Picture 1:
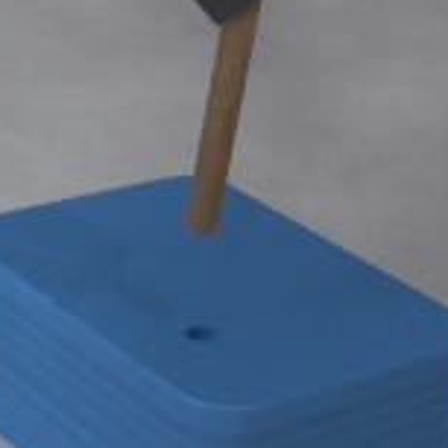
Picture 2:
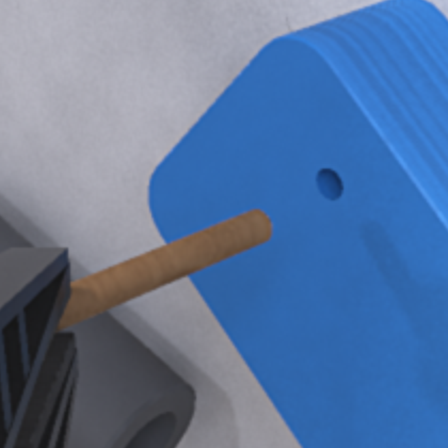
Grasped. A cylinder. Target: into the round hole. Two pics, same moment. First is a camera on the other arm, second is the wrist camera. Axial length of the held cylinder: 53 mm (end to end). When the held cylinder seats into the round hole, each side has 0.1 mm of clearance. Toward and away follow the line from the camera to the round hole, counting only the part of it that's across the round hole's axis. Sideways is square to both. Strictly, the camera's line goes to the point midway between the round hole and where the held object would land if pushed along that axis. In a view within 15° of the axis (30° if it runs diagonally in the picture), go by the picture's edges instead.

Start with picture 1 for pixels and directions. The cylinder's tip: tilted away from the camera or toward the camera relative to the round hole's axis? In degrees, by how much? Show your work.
Tip at (199, 231)
20 mm back along its center line: (226, 93)
If it were straight, that would be at (208, 90)
The difference has a component of 0.8 px toward the camera
At about 2.52 px/mm, that's 0.8 / 2.52 = 0.3 mm
Its tail end leans asin(0.3 / 20) = 1° that way, so its tip points away from the camera
=> away, 1°
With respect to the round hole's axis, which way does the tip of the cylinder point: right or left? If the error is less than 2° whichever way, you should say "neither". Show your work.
Tip at (199, 231)
20 mm back along its center line: (226, 93)
If it were straight, that would be at (208, 90)
The difference has a component of 18.1 px right
At about 7.57 px/mm, that's 18.1 / 7.57 = 2.4 mm
Its tail end leans asin(2.4 / 20) = 7° that way, so its tip points left
=> left
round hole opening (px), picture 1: (201, 334)
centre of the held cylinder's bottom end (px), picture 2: (264, 223)
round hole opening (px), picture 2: (329, 184)
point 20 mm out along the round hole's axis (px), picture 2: (234, 232)
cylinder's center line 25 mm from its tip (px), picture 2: (107, 288)
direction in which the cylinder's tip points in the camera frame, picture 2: [0.71, -0.24, 0.66]
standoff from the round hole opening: 15.5 mm
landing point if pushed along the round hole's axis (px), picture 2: (335, 186)
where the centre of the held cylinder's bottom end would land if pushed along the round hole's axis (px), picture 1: (193, 332)
